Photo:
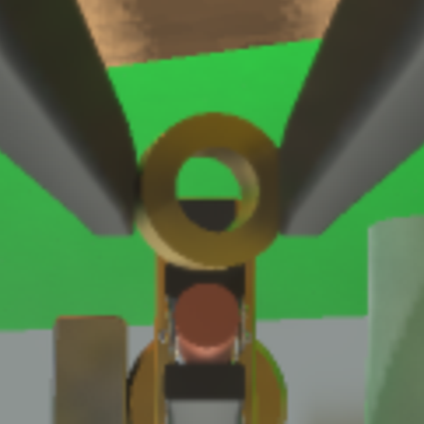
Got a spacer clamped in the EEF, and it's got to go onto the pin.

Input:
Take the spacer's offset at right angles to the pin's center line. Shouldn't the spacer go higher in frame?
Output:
No

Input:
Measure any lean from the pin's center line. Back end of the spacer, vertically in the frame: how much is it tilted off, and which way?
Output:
8°, down

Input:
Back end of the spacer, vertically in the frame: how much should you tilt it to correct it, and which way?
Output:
8°, up

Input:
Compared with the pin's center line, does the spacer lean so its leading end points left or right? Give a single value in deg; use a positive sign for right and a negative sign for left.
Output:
-15

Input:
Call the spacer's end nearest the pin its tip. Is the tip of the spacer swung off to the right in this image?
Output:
No.
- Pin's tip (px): [206, 315]
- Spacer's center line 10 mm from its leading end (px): [217, 189]
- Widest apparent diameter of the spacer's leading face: 147 px
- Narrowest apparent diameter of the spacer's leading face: 140 px
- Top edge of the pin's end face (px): [206, 283]
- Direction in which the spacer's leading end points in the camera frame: [-0.26, 0.04, 0.97]

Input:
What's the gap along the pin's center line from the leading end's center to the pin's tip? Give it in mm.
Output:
Unclear from nearly end-on: roughly 0 to 19 mm. A side view would help.
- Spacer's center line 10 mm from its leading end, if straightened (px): [201, 181]
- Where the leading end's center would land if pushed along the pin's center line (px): [202, 206]
